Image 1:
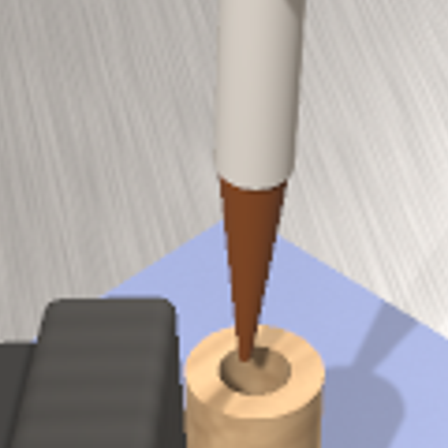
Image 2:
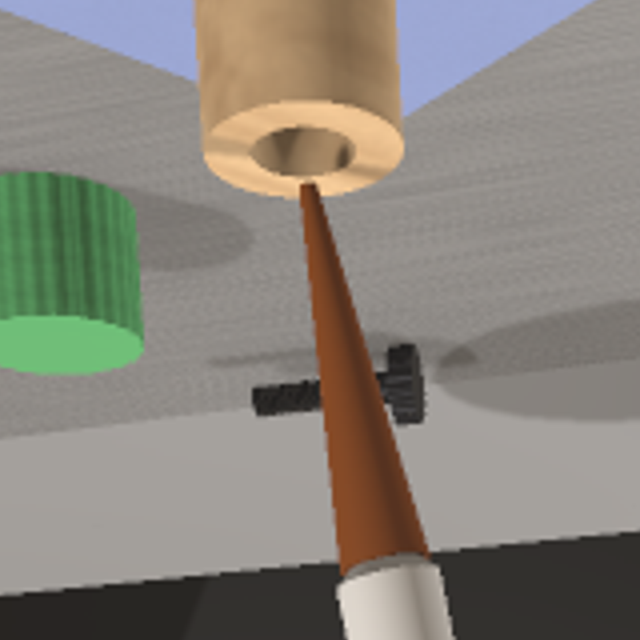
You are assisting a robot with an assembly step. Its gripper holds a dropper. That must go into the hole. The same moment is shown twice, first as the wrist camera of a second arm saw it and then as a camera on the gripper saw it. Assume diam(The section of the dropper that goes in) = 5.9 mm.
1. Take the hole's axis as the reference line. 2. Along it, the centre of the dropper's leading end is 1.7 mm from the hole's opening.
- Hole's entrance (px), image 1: [254, 370]
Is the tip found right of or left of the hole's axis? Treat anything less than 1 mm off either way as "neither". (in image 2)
neither
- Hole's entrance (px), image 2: [303, 152]
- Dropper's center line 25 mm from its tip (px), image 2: [388, 578]
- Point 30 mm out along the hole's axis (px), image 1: [262, 98]
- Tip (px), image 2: [308, 186]
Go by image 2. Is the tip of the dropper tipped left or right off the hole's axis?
Left
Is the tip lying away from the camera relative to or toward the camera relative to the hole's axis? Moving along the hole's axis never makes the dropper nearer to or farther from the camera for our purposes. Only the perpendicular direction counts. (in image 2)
Away
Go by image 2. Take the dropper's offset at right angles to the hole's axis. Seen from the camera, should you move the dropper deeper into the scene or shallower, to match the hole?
Shallower
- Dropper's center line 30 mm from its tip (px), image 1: [256, 117]
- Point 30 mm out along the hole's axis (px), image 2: [333, 637]
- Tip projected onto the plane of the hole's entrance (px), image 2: [306, 159]
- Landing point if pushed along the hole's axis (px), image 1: [244, 370]
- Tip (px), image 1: [245, 357]
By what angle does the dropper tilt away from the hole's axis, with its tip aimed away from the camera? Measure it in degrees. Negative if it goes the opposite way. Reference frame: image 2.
1
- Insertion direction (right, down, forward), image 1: [-0.04, 0.79, 0.62]
